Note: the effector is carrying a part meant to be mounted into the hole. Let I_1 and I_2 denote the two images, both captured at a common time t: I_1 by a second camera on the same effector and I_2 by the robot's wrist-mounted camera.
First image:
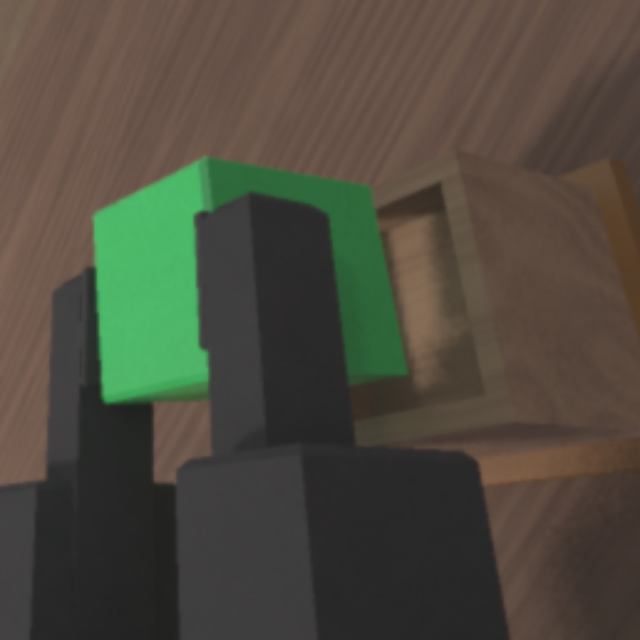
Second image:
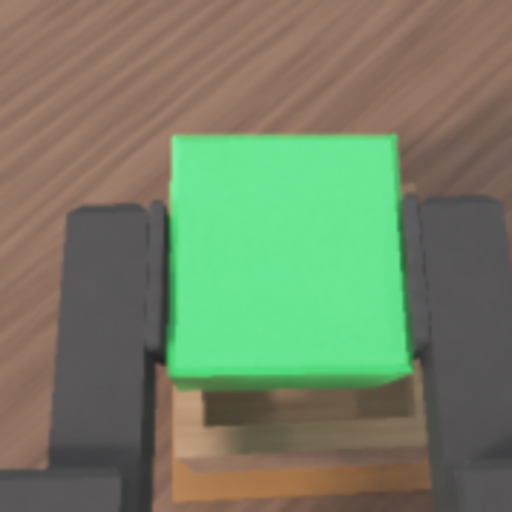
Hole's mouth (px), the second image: (302, 312)
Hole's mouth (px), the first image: (384, 306)
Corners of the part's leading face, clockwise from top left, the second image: (187, 202), (356, 201), (366, 382), (184, 385)
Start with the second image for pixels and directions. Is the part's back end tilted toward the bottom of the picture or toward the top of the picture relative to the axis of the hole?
Down
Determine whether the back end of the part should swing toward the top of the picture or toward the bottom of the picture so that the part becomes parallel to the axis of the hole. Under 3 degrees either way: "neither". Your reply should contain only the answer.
Up
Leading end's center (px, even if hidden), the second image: (274, 289)
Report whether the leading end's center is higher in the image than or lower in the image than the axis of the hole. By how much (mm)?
Higher, 1.5 mm
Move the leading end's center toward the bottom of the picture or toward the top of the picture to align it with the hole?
Down
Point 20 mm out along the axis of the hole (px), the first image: (281, 290)
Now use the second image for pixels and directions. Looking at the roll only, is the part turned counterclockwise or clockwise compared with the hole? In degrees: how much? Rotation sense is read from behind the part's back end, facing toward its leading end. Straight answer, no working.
Clockwise, 1 degree
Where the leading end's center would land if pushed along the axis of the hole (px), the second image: (274, 302)
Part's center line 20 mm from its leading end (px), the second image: (282, 266)
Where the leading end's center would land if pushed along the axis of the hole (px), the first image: (364, 301)
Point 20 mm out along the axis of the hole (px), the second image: (303, 280)
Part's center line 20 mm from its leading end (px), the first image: (223, 288)
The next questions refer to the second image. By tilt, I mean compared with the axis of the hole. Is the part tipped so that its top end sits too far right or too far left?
right
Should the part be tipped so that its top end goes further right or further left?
left
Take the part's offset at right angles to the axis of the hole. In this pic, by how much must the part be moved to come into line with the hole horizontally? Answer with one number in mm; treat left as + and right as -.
-4.0 mm
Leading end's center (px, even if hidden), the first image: (324, 295)
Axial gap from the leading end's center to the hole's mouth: 8.2 mm
